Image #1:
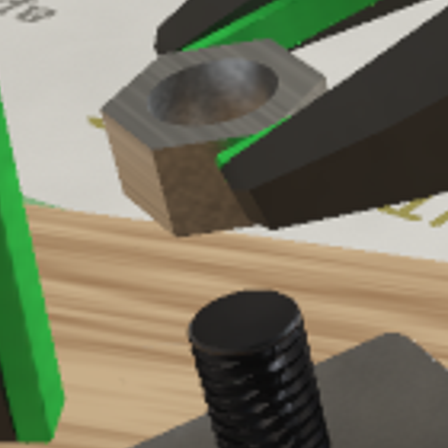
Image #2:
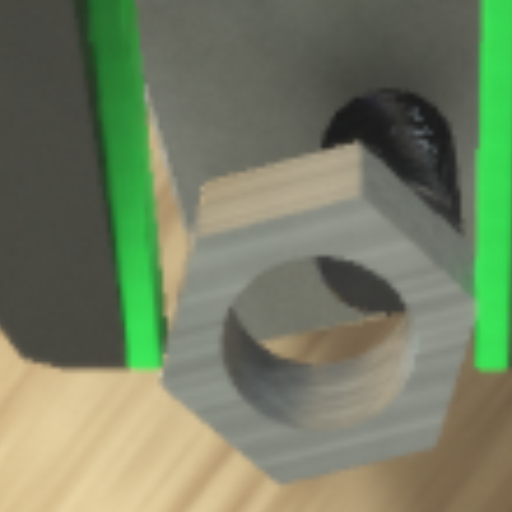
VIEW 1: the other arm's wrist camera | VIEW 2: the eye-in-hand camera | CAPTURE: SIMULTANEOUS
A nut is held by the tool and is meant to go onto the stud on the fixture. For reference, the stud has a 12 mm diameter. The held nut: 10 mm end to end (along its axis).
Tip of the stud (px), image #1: (243,318)
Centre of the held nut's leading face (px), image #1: (234,180)
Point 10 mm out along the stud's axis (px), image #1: (223,235)
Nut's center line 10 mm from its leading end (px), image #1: (213,93)
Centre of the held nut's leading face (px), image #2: (319,282)
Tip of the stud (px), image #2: (386,249)
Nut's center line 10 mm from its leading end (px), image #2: (318,344)
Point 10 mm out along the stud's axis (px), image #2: (386,302)
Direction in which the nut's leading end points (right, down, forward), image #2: [-0.04, -0.43, 0.90]
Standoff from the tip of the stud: 0.0130 m
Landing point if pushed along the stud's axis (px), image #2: (325,214)
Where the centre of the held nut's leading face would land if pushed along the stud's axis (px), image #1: (259,288)

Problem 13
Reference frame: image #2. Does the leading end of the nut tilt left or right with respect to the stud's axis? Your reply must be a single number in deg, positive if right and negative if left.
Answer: -2

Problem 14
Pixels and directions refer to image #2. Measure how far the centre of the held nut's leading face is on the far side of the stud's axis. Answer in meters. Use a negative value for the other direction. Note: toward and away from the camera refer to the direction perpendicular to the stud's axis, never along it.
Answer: -0.0026

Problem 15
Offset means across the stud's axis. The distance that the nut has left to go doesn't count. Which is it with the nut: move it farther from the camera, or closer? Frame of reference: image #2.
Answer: Move it farther from the camera, 2.6 mm.
